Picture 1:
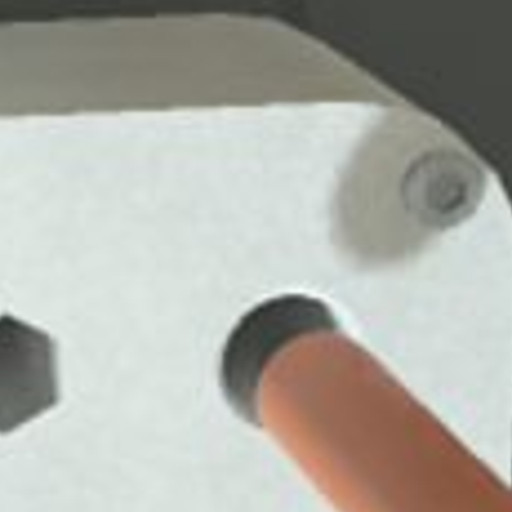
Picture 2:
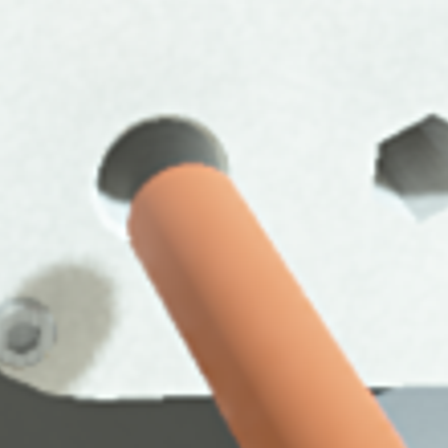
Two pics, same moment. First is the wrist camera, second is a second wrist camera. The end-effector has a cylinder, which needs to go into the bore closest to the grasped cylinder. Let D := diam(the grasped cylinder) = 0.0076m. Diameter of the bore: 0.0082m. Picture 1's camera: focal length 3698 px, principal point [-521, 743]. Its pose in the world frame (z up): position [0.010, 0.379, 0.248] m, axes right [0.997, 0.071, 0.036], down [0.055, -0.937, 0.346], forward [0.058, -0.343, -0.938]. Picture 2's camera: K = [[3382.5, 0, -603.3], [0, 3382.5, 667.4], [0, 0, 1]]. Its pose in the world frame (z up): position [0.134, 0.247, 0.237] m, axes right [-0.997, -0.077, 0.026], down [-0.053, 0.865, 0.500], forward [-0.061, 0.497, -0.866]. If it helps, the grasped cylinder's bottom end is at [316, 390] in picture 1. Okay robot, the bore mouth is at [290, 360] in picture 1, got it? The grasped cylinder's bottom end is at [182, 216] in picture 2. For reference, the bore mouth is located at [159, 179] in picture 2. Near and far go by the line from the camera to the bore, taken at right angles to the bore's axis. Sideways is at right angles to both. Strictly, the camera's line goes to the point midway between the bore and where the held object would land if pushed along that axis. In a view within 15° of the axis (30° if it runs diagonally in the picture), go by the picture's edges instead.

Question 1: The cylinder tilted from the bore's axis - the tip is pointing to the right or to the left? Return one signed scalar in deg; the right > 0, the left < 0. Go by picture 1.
0.0
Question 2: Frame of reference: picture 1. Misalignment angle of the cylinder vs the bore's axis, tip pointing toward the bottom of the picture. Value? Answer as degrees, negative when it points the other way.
-0.2
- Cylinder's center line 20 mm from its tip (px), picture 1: [405, 484]
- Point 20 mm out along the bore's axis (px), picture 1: [374, 448]
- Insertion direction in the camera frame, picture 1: [-0.04, -0.35, 0.94]
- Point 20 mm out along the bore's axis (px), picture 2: [231, 302]
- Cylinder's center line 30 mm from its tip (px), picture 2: [302, 416]
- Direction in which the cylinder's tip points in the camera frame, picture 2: [-0.03, -0.50, 0.87]
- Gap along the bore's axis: 6.6 mm
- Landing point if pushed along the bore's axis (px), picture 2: [160, 177]
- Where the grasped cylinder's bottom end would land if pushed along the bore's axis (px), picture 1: [289, 363]
